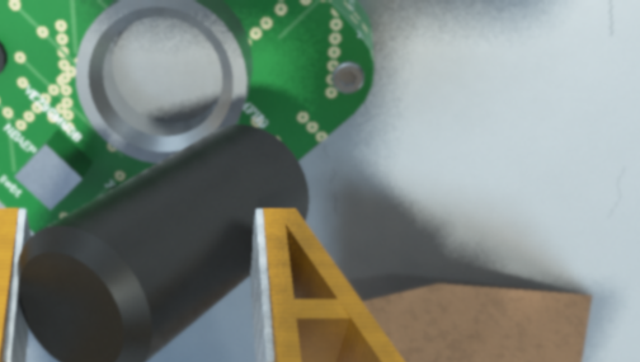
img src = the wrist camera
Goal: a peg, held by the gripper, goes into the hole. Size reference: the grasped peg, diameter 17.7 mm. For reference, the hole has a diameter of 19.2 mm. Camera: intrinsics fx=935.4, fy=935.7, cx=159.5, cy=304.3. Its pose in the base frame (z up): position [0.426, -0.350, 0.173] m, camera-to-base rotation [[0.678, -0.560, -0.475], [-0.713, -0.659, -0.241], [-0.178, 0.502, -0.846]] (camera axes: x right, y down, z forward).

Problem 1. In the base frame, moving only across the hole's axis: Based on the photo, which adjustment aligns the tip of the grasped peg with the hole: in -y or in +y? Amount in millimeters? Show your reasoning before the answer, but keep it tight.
Move right ≈ -18.2 mm, along [0.41, -0.91, 0.00]
Move away from the camera ≈ 1.1 mm, along [-0.91, -0.41, 0.00]
y: -18.2 × -0.91 + 1.1 × -0.41 = 16.1 mm
=> +y, 16.1 mm
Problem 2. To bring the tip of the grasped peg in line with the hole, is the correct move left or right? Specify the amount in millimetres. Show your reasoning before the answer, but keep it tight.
Tip at [254, 185], hole at [159, 82]
Gap along the axis ≈ 25.7 mm
Pushed straight in, it lands at [270, 120]
Its miss has a component of 116.4 px right
Scale that way ≈ 6.41 px/mm
Offset = 116.4 / 6.41 = 18.2 mm
=> Left, 18.2 mm
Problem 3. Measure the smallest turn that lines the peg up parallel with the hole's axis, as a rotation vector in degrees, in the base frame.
[17, 16, 0]
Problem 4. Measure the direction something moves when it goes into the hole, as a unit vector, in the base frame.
[0.00, 0.00, -1.00]
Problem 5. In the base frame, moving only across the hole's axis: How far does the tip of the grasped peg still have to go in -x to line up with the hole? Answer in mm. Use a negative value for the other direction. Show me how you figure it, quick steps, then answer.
Move right ≈ -18.2 mm, along [0.41, -0.91, 0.00]
Move away from the camera ≈ 1.1 mm, along [-0.91, -0.41, 0.00]
x: -18.2 × 0.41 + 1.1 × -0.91 = -8.5 mm
=> 8.5
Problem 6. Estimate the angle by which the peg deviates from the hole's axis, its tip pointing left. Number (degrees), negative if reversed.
-22
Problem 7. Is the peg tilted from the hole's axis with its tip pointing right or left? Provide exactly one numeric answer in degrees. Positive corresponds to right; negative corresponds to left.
22
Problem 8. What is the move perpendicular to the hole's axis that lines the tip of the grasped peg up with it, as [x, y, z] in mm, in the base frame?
[-8.4, 16.2, 0.0]
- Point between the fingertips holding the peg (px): [141, 233]
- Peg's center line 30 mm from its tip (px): [124, 275]
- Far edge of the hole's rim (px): [140, 135]
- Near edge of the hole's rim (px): [180, 24]
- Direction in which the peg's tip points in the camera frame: [0.55, -0.42, 0.72]
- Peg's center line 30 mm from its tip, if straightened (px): [228, 297]
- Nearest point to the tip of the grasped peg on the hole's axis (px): [125, 140]
